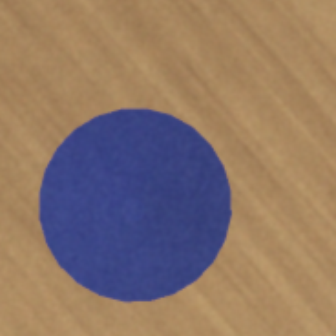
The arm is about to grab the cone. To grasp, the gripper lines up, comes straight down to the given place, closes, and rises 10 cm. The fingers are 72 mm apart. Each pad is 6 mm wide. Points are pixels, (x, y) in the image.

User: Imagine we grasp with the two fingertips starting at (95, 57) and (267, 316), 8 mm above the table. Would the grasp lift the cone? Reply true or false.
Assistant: false
